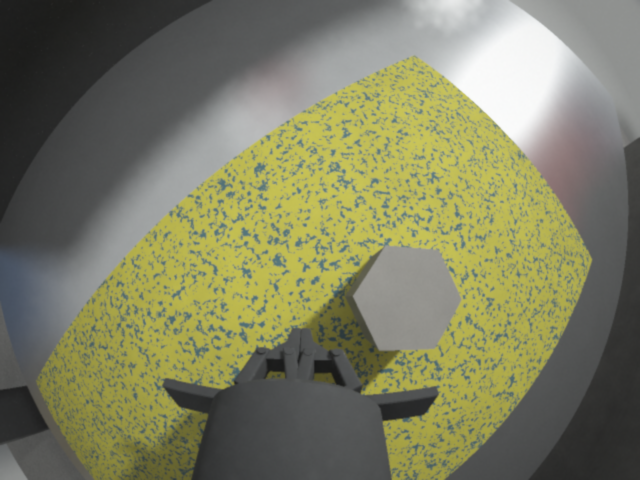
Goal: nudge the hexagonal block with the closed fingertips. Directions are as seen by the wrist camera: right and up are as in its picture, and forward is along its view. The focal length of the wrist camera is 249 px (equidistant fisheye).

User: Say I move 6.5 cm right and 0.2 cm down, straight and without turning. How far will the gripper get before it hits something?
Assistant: About 2.1 cm
